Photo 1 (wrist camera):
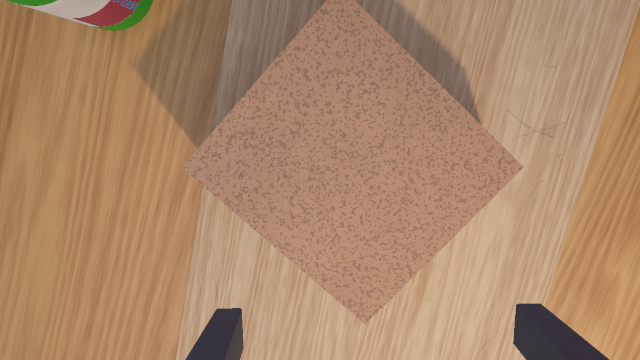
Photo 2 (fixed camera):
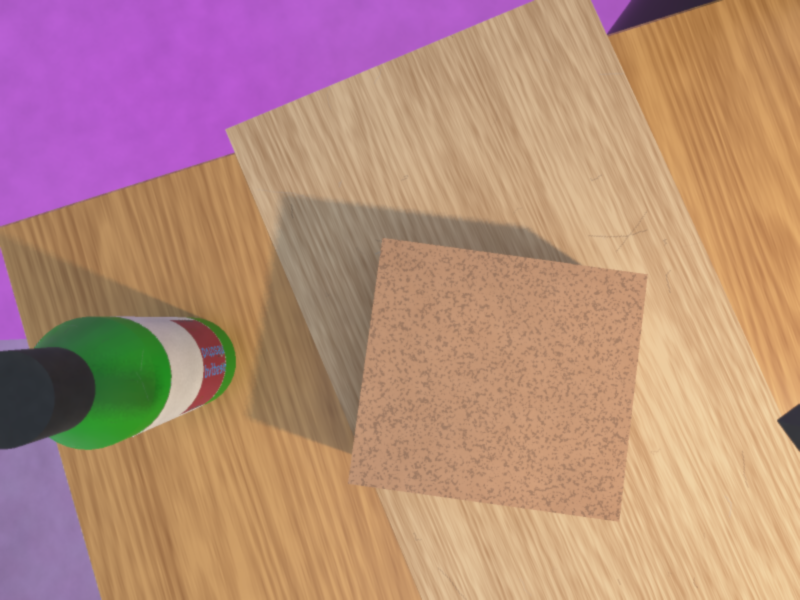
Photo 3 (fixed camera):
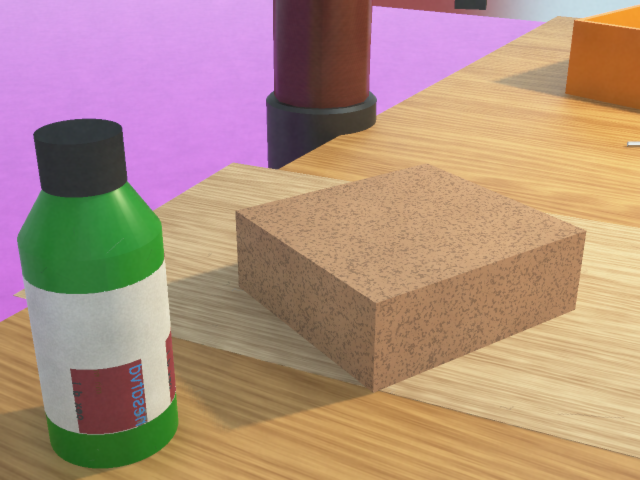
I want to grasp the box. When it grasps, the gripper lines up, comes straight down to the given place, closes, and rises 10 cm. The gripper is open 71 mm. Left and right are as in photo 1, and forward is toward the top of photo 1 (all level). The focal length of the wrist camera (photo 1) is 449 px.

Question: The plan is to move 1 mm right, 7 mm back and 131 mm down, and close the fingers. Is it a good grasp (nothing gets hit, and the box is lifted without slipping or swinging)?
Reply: No.

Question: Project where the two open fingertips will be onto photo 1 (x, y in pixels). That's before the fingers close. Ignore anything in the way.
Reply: (284, 217) and (412, 215)
